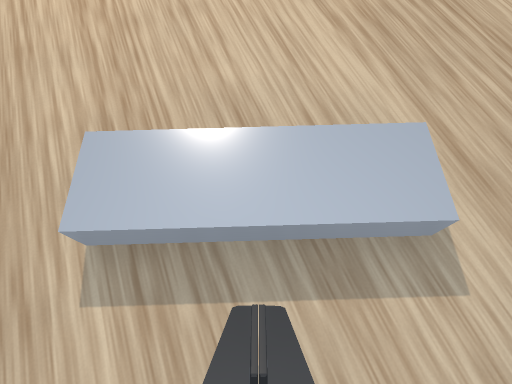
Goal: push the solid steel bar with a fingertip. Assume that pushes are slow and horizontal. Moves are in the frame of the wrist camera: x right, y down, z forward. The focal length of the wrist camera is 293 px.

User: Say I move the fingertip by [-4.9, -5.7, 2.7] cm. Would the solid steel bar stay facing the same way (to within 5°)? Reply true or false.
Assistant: false
